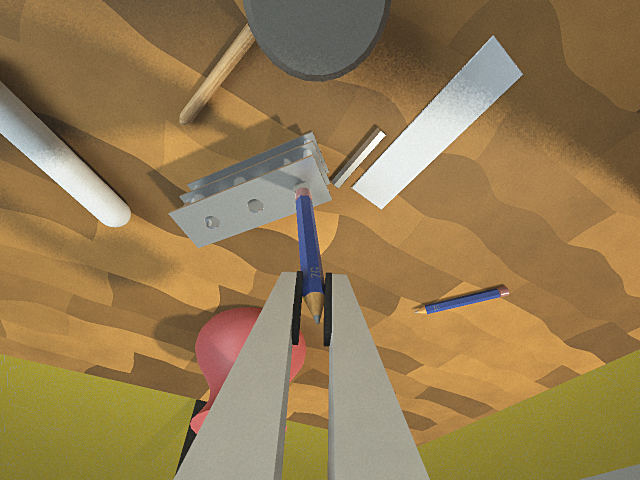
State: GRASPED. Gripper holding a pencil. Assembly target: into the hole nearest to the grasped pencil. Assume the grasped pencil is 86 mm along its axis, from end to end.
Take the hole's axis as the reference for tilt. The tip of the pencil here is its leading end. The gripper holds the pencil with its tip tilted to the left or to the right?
The tip is tilted to the left.
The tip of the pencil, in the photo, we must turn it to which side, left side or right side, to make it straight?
right
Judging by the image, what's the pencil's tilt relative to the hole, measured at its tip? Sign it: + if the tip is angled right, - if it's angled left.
-4°
